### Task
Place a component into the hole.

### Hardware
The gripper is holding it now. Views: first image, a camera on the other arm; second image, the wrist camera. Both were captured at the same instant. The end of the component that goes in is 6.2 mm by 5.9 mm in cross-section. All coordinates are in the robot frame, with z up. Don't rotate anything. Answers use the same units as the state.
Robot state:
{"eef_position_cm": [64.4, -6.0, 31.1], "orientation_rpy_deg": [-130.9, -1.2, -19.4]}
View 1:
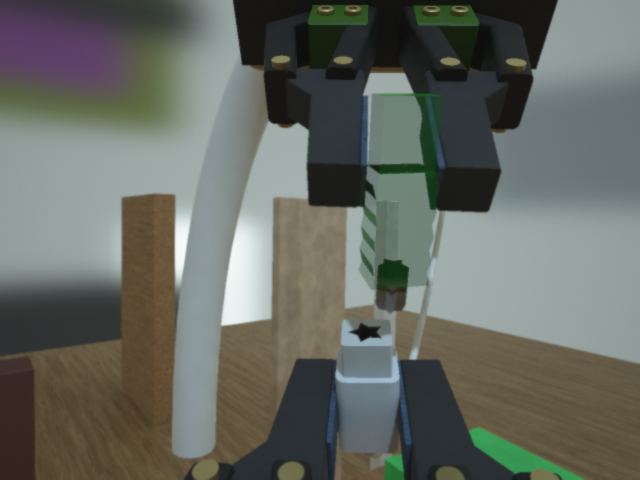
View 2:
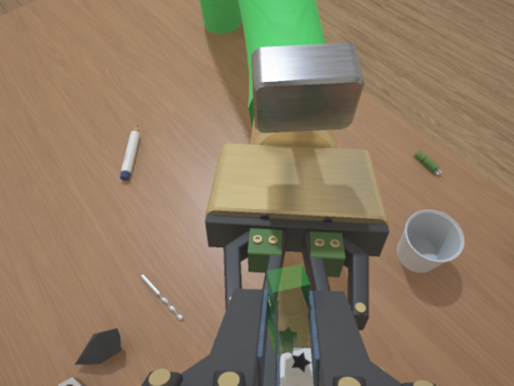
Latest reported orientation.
[-130.9, -1.2, -19.4]

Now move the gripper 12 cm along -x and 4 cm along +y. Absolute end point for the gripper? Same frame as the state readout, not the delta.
[52.4, -2.0, 31.1]
